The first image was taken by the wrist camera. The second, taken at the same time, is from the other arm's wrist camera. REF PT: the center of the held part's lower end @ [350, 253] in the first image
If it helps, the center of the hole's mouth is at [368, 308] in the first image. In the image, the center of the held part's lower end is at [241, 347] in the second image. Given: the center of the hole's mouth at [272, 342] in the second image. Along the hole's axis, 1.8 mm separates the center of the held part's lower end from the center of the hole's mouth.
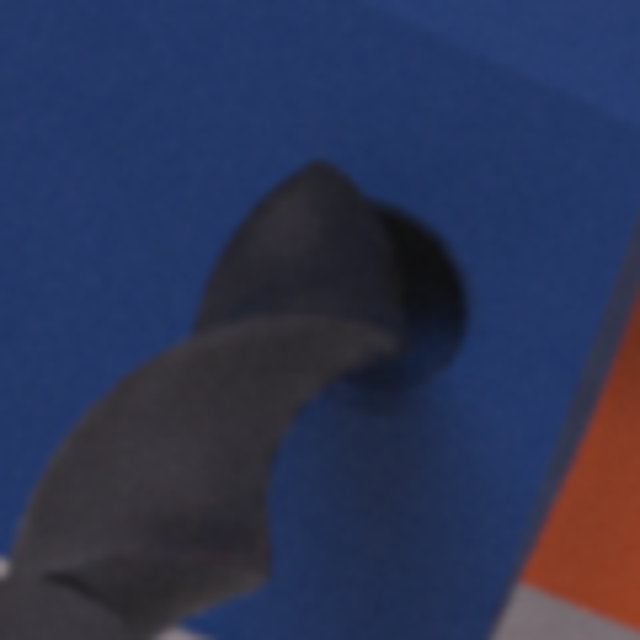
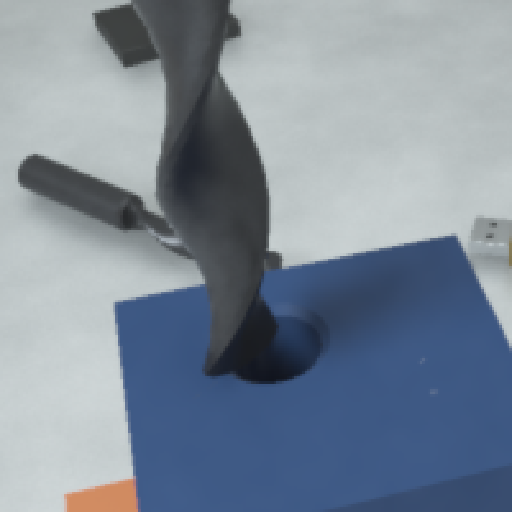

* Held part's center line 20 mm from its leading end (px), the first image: [255, 388]
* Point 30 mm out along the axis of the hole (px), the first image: [224, 524]
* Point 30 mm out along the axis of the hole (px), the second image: [238, 133]
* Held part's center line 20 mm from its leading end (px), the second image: [216, 212]
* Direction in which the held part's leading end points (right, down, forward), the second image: [0.00, 0.76, 0.65]
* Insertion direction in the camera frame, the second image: [0.00, 0.76, 0.65]
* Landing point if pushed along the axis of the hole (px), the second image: [243, 358]
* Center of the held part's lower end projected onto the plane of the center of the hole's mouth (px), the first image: [358, 242]
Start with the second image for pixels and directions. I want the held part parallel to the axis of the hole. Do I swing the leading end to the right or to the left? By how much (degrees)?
0 degrees
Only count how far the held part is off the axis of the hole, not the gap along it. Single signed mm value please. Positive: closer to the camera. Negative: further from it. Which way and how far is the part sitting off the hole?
2
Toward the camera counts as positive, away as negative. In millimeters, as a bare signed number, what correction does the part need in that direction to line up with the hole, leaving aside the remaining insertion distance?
-2
